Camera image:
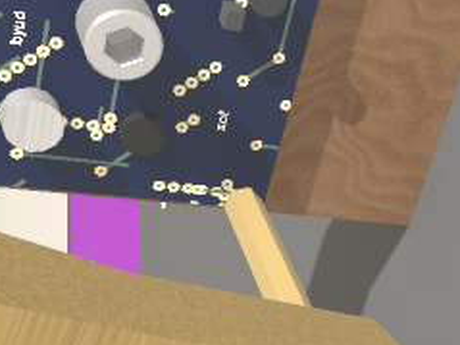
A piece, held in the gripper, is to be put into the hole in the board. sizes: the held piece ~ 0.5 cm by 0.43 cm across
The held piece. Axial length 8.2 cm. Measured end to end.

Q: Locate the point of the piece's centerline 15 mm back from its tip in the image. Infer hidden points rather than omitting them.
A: [268, 259]

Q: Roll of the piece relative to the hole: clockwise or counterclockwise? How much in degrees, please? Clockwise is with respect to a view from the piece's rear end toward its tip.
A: clockwise, 10°

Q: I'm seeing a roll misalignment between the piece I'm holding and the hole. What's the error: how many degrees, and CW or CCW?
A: 10° CW

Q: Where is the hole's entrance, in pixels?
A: [124, 47]

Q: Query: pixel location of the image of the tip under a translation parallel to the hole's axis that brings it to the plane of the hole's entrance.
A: [208, 127]

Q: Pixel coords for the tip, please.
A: [242, 202]

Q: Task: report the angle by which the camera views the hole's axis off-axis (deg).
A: 28°

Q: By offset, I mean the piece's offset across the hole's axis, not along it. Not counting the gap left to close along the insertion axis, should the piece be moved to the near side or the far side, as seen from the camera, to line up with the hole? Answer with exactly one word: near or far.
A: near

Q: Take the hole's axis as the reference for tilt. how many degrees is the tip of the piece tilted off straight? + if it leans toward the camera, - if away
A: -5°

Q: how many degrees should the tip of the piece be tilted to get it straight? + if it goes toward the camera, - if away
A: +5°
